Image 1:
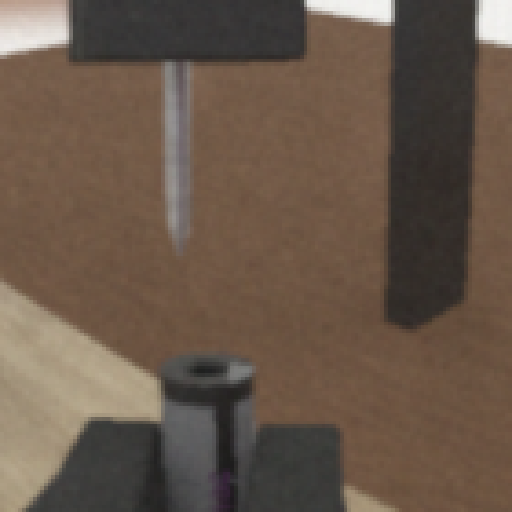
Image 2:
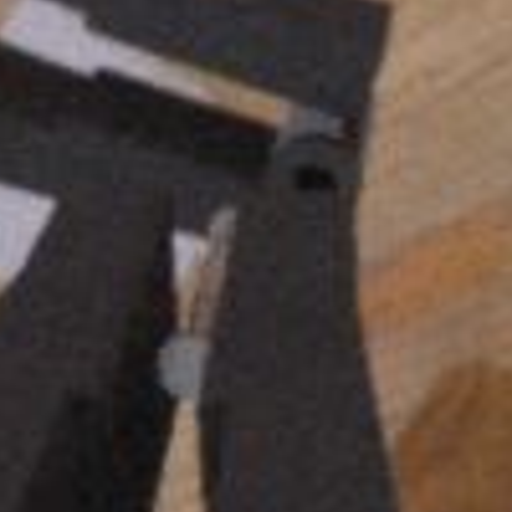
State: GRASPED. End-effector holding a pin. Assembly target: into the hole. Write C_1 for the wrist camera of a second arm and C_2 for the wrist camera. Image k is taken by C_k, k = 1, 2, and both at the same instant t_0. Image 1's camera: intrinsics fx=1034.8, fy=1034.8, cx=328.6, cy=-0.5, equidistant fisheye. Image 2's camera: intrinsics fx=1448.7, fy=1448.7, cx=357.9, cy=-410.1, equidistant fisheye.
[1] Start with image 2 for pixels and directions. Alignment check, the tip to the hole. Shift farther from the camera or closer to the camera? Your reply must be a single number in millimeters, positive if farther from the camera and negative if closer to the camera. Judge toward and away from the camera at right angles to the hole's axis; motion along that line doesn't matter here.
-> 1
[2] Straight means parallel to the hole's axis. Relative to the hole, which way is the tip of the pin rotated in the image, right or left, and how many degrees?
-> Left, 4 degrees
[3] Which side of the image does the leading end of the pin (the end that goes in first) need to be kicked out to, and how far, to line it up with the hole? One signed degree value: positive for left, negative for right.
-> -4°
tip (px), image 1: (179, 255)
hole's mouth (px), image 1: (206, 368)
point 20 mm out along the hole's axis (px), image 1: (202, 169)
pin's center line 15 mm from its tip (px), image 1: (177, 89)
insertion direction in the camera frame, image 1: [0.00, 1.00, 0.00]
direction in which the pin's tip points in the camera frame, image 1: [0.01, 1.00, -0.07]
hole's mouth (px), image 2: (312, 186)
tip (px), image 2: (230, 206)
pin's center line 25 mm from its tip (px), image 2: (199, 345)
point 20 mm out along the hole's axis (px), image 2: (287, 276)
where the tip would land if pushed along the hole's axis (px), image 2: (252, 152)
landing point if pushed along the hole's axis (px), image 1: (184, 391)
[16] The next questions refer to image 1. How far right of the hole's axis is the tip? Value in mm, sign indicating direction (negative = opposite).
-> -2
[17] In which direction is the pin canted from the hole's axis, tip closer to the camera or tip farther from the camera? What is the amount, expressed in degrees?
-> closer, 4°
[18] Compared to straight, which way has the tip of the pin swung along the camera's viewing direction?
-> Toward the camera
